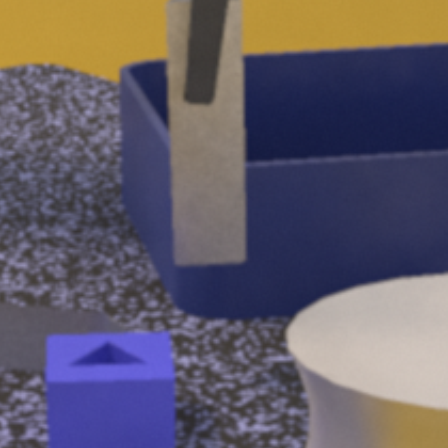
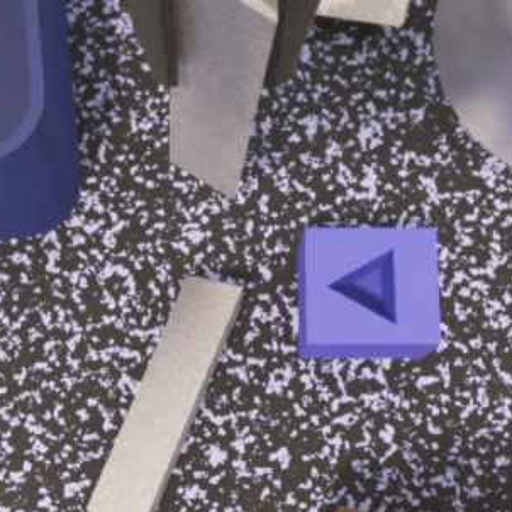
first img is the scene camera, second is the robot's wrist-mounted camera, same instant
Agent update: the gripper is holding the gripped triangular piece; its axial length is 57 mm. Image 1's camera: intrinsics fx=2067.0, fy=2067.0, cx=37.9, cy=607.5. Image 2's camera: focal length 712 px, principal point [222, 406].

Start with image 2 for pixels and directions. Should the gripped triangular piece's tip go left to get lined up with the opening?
no
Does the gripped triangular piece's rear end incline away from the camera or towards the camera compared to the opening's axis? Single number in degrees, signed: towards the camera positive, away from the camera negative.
+1
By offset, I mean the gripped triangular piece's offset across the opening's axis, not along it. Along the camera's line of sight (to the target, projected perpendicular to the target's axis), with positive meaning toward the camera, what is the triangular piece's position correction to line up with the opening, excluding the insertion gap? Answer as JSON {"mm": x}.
{"mm": 12.7}
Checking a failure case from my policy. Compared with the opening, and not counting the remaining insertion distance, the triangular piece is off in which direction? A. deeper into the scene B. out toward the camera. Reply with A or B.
A
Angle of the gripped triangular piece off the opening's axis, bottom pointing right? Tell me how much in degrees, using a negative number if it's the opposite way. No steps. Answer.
-5
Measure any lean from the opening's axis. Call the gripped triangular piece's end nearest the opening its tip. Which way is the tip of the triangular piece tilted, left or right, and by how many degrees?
Left, 5 degrees
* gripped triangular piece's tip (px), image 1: [209, 258]
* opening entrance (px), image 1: [109, 356]
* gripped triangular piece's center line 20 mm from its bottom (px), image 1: [206, 168]
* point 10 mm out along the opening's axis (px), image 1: [108, 309]
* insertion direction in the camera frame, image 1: [0.04, 0.90, 0.44]
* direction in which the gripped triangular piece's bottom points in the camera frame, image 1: [0.07, 0.86, 0.51]
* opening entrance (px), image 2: [372, 285]
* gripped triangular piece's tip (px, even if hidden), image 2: [212, 165]
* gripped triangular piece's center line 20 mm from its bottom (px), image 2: [220, 114]
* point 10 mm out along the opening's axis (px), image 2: [382, 269]
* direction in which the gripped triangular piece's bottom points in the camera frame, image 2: [-0.08, 0.11, 0.99]
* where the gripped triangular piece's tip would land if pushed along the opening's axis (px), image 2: [213, 185]
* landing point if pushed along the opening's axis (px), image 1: [209, 301]
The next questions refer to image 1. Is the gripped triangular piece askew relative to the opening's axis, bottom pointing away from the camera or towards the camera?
away
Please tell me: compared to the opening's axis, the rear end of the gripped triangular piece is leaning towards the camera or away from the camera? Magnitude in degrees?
4 degrees towards
